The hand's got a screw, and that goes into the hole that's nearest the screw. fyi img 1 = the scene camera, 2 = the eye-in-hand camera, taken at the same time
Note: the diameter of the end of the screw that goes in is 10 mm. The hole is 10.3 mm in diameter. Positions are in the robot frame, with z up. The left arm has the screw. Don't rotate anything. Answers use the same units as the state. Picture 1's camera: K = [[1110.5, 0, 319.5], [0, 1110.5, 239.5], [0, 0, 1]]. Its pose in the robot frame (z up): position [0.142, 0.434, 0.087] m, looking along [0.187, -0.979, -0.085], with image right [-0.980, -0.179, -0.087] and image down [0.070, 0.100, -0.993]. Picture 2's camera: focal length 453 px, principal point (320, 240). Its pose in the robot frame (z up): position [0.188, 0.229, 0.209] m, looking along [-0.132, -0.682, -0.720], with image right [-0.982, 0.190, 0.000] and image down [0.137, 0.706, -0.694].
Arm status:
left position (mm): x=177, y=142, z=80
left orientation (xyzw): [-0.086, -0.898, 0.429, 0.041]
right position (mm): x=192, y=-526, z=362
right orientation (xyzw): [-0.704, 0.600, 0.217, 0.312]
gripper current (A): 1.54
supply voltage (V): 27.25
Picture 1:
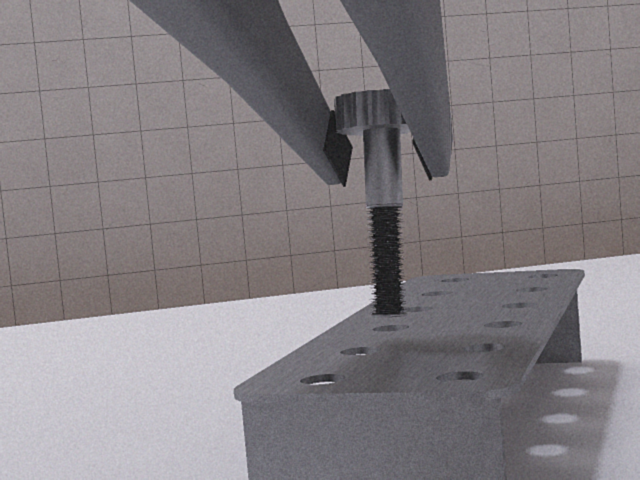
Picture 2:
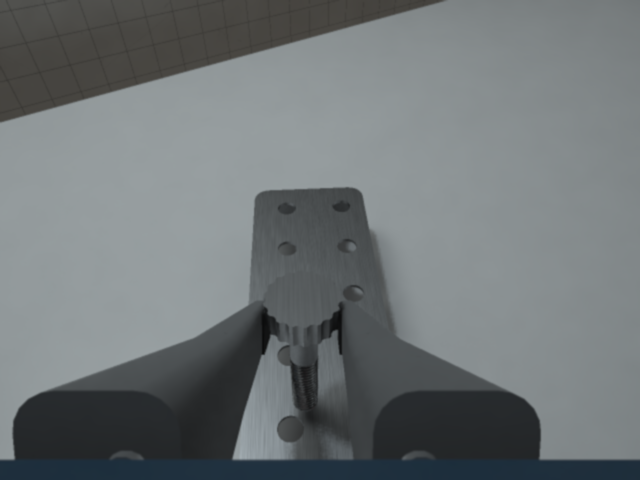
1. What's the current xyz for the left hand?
x=177, y=142, z=80
